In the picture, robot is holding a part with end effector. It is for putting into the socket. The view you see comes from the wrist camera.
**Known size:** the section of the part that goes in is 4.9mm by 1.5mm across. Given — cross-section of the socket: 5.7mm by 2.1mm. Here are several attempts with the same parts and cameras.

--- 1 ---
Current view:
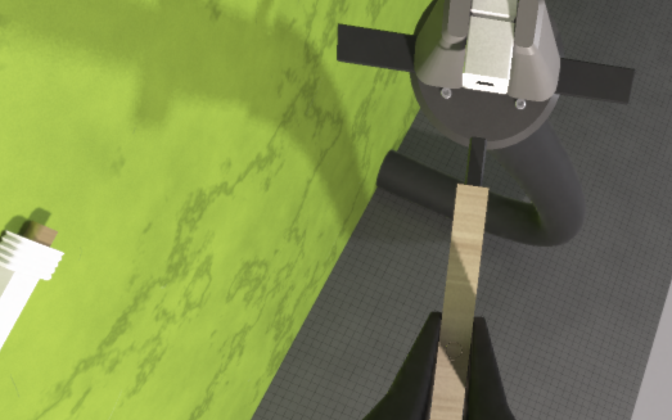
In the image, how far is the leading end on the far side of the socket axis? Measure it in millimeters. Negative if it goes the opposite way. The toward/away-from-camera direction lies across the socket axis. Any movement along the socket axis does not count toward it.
0

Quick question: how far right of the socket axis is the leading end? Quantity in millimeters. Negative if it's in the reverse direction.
0

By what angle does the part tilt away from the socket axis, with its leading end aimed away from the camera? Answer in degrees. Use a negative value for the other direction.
0.0

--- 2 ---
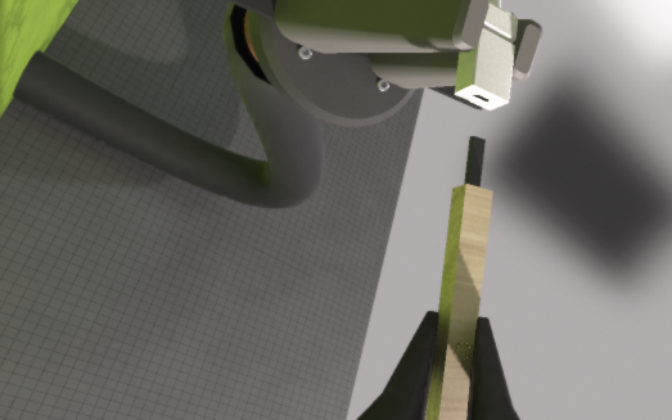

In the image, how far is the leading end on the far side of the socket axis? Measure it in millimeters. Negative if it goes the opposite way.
2

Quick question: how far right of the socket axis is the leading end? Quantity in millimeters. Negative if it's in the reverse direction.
0

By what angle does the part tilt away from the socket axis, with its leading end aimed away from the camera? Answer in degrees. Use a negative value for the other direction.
0.0

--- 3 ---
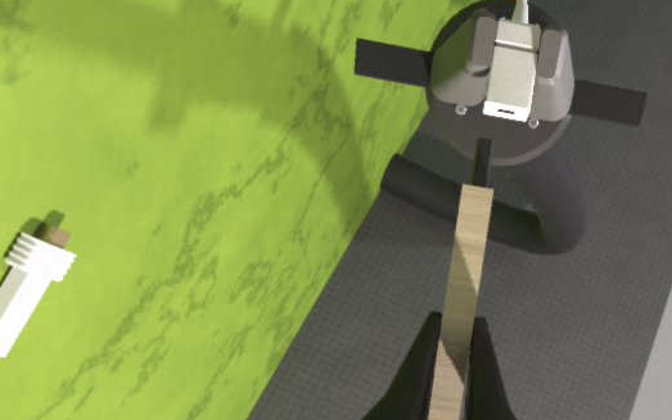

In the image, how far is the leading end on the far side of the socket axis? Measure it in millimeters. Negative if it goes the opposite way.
-3

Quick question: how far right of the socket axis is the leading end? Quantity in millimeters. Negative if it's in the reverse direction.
-4

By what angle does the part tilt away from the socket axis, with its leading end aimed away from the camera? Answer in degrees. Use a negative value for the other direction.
0.0
